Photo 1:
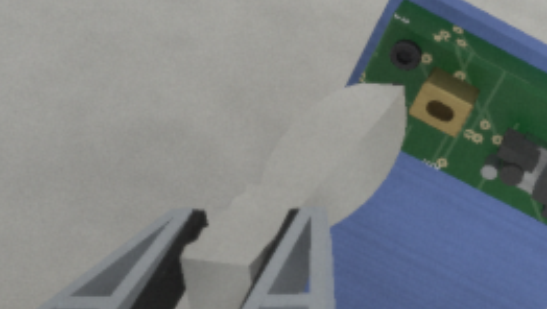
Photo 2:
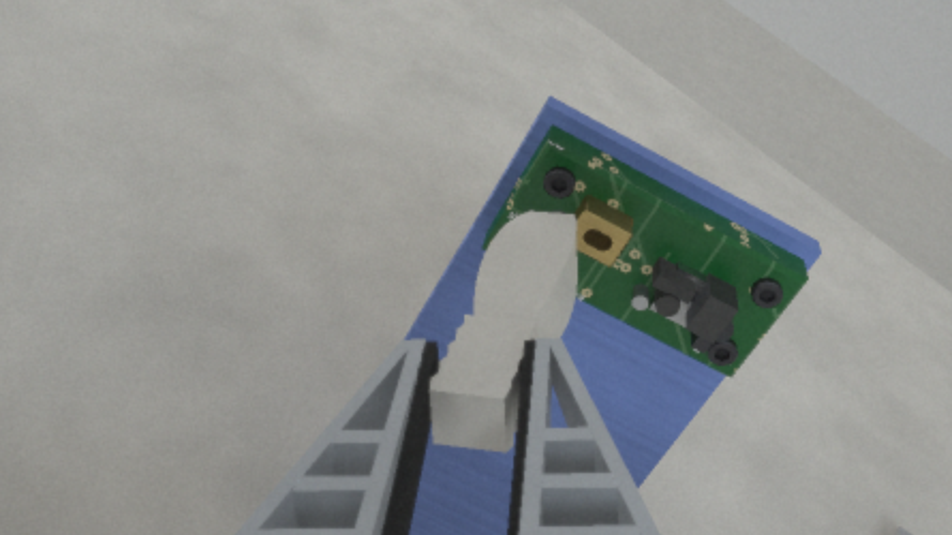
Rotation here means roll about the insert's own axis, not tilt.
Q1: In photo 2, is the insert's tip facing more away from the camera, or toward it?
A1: Away
